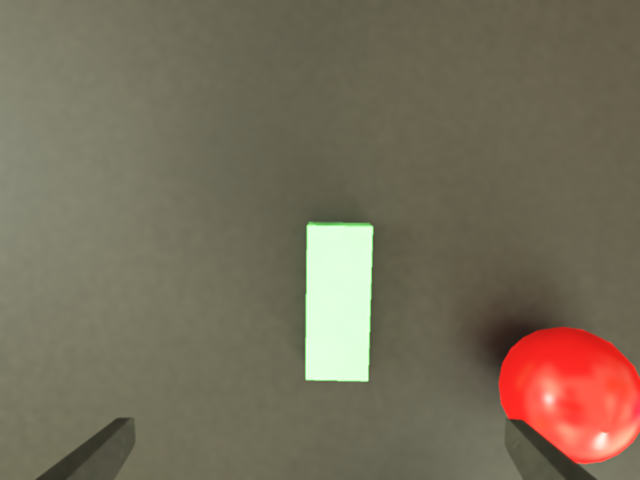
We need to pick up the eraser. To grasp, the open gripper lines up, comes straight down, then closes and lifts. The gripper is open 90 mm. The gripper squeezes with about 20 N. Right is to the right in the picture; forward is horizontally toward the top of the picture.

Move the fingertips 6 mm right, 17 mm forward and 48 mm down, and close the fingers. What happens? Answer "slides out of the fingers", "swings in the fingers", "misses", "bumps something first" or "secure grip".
secure grip

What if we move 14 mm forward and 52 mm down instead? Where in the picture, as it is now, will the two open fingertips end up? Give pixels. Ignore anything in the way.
[194, 311] and [449, 311]
